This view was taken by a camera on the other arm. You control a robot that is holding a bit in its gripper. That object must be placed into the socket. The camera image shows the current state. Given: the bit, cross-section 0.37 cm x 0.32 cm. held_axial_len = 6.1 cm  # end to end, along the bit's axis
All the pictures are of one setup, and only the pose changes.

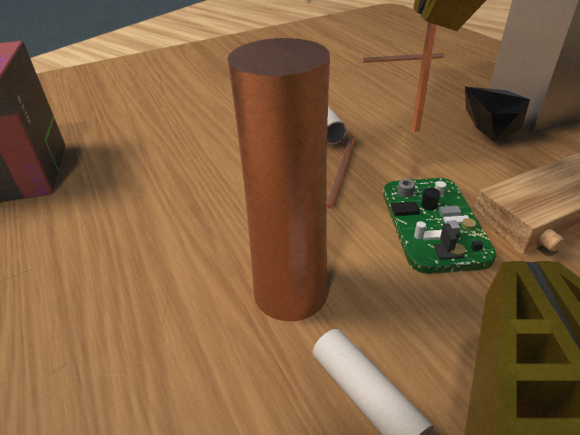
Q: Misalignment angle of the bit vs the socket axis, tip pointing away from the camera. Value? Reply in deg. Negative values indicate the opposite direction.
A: 0
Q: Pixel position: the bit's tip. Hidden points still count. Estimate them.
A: (415, 130)
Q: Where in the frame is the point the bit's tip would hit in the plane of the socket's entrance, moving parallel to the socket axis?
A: (407, 183)
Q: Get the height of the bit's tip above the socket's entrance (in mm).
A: 26.9 mm

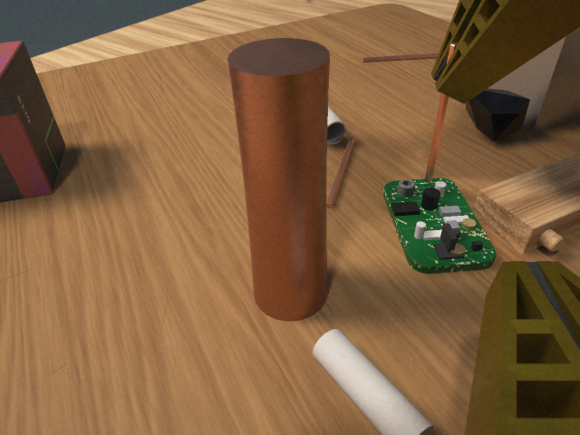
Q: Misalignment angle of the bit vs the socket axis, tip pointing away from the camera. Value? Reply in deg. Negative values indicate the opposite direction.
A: 0
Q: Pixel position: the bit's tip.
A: (428, 180)
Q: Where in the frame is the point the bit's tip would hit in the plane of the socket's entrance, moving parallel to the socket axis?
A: (428, 180)
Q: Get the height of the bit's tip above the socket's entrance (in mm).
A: 0.2 mm

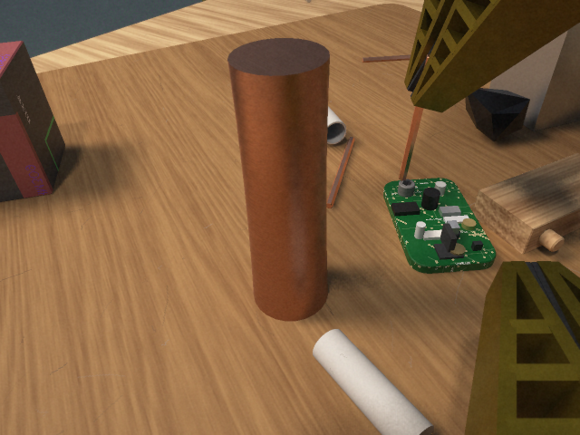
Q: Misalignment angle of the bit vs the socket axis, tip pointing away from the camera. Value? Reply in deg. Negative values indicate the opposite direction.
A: 9
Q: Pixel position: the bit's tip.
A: (402, 178)
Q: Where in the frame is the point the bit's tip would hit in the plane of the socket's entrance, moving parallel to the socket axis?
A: (402, 179)
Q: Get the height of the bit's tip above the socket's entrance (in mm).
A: 0.4 mm

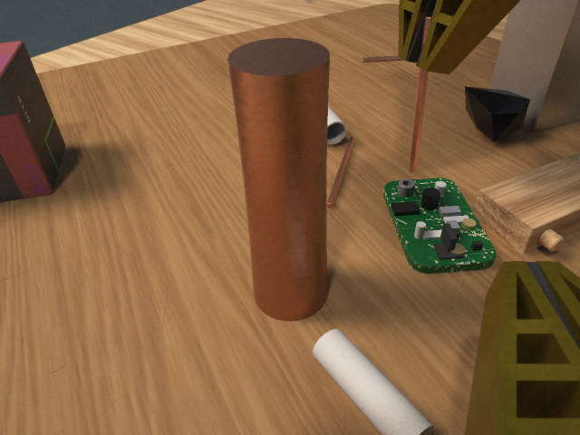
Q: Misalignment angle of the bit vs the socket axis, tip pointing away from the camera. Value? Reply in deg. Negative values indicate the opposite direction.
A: -7
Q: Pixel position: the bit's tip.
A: (412, 171)
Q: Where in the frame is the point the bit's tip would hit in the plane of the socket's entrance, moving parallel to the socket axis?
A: (409, 190)
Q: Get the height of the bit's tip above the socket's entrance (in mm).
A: 10.2 mm

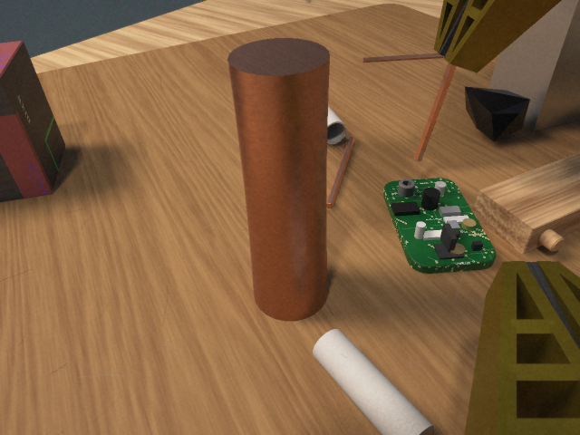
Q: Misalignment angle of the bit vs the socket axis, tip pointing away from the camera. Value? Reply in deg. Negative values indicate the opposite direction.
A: -3
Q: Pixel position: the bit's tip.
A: (417, 159)
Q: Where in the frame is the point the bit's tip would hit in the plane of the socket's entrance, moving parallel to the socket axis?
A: (414, 181)
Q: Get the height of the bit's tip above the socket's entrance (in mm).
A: 12.0 mm

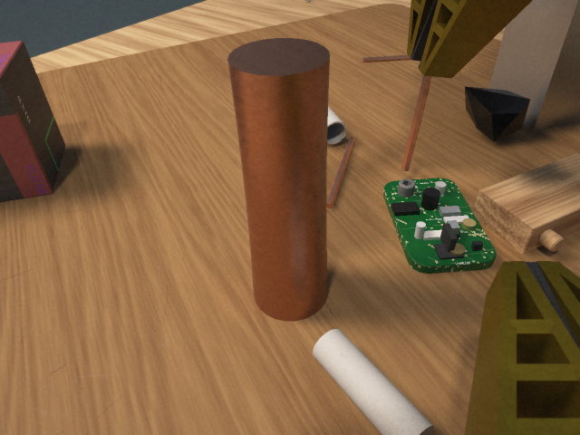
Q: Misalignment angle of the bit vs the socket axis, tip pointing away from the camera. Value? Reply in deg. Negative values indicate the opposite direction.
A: -10
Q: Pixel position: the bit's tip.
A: (405, 169)
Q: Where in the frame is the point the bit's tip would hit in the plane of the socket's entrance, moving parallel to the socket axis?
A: (402, 183)
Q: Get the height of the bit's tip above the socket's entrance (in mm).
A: 7.6 mm

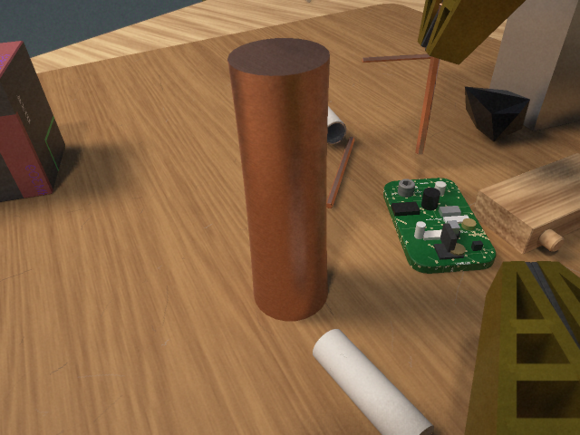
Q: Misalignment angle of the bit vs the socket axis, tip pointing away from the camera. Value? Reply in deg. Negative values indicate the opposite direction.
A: 1
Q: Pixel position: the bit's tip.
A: (419, 152)
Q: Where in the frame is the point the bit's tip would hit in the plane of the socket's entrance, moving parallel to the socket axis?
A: (414, 179)
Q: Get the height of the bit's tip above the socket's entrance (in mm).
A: 14.3 mm
